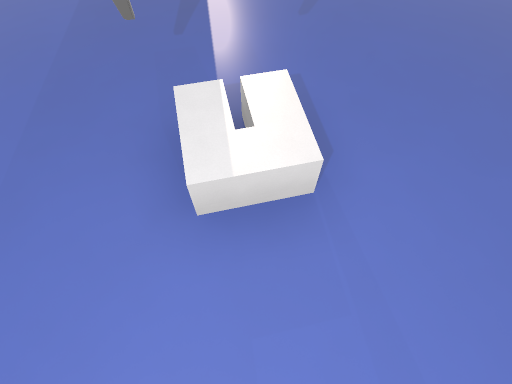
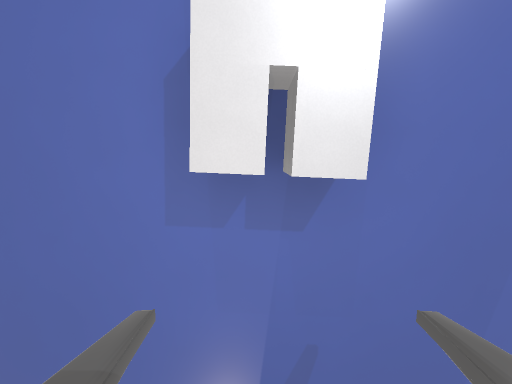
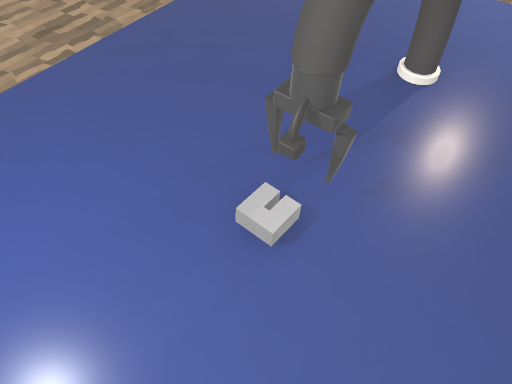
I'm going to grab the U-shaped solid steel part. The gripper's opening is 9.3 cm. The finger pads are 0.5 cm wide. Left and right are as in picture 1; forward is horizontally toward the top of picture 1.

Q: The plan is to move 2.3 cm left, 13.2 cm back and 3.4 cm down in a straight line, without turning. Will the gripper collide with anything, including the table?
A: Yes.
